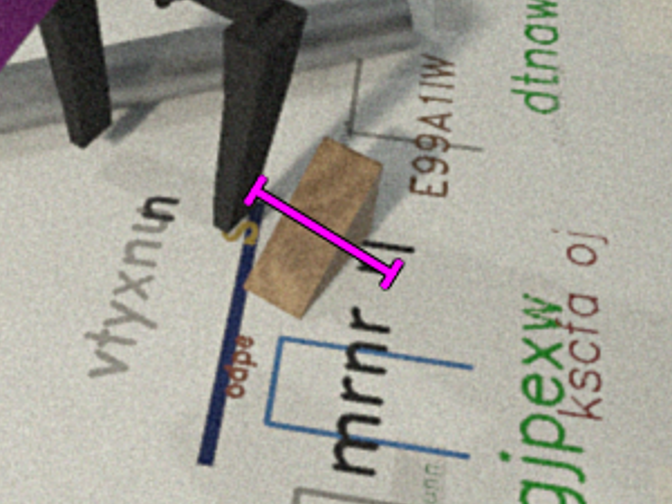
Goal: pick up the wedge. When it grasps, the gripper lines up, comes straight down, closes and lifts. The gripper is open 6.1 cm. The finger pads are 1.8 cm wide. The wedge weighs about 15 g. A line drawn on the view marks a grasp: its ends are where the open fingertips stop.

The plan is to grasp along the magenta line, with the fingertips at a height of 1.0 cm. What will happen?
It's held firmly, and lifts cleanly.
